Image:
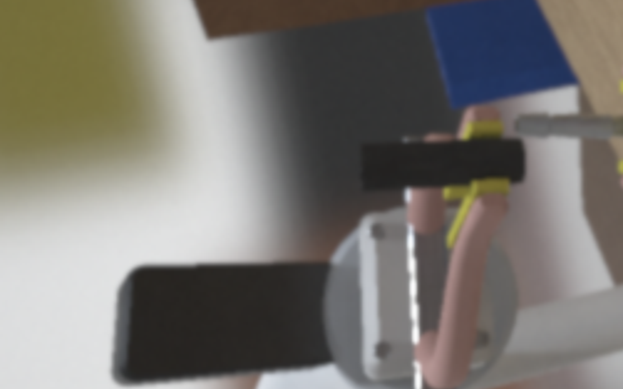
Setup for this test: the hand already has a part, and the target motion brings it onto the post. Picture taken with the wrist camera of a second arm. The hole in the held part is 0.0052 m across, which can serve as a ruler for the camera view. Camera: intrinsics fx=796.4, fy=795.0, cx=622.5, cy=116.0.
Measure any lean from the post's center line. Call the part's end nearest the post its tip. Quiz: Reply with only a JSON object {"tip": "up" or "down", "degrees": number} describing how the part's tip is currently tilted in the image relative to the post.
{"tip": "up", "degrees": 2}

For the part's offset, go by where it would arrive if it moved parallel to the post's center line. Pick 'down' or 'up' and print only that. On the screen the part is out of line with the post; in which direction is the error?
down

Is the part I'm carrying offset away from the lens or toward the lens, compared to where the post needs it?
It's offset toward the lens.
